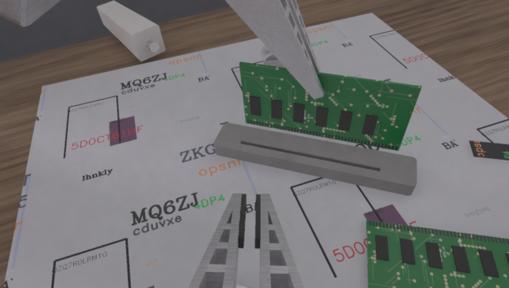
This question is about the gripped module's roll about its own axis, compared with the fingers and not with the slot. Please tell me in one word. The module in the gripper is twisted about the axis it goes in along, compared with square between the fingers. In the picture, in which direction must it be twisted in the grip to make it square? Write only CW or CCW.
CCW
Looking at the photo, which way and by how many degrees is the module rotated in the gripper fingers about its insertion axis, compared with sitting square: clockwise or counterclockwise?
clockwise, 10°
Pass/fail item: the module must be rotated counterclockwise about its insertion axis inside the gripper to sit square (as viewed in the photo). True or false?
True
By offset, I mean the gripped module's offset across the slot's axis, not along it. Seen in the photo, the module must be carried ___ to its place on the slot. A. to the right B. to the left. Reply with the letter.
B
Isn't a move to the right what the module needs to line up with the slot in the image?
No
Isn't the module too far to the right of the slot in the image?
Yes
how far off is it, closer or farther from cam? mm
closer, 3.2 mm
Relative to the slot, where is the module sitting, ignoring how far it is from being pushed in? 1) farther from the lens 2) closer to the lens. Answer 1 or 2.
2
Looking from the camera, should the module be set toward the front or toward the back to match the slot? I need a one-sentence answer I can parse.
It should be set toward the back.
